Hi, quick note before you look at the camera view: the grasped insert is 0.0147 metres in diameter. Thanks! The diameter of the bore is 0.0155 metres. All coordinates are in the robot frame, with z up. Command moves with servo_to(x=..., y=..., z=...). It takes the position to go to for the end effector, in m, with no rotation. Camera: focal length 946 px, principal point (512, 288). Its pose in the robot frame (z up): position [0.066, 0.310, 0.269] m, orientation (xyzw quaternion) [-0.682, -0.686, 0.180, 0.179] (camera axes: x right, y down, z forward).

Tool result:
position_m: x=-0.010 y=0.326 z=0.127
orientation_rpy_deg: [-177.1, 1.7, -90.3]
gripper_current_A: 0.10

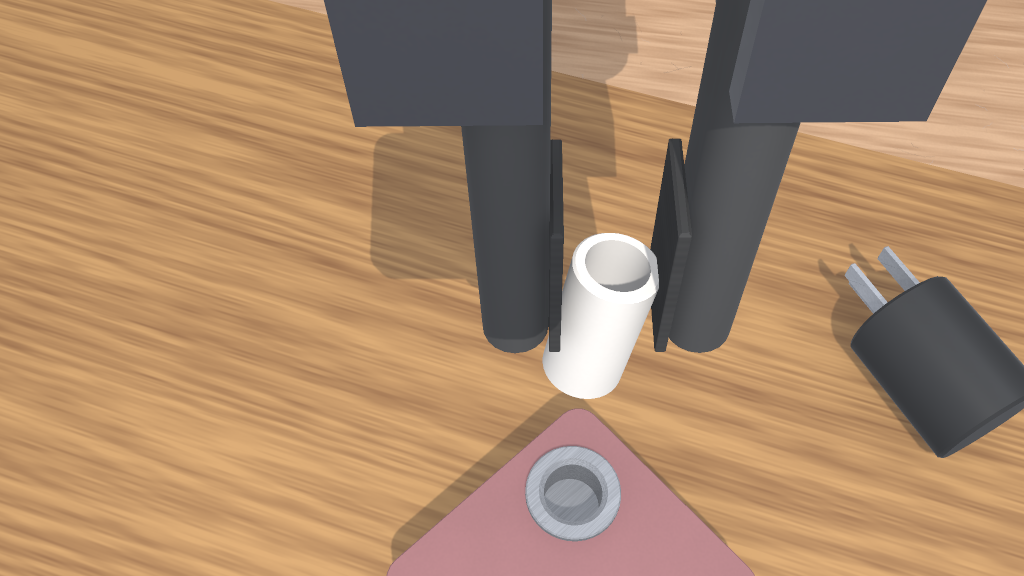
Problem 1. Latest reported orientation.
[-177.1, 1.7, -90.3]
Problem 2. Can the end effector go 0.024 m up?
servo_to(x=-0.010, y=0.326, z=0.151)
